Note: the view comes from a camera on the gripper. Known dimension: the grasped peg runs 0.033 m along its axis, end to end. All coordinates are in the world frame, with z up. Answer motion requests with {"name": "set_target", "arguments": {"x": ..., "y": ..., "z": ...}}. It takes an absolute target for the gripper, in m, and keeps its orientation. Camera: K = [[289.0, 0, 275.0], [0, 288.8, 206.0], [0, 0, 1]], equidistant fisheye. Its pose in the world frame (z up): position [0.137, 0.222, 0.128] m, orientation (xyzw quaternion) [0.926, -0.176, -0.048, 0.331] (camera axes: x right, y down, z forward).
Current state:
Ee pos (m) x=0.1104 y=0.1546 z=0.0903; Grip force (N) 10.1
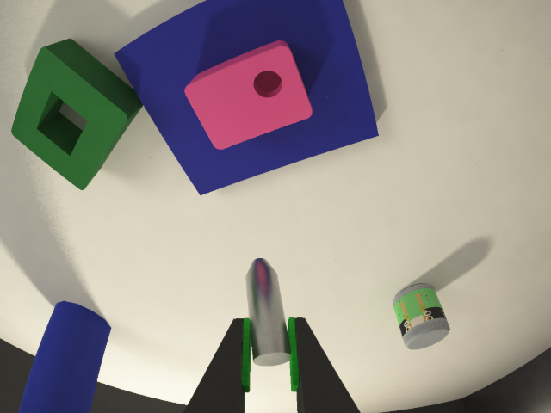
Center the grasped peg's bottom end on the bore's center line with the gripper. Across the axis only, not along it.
{"name": "set_target", "arguments": {"x": 0.1296, "y": 0.1948, "z": 0.0903}}

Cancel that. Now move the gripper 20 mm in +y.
{"name": "set_target", "arguments": {"x": 0.1104, "y": 0.1746, "z": 0.0903}}

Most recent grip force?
10.1 N
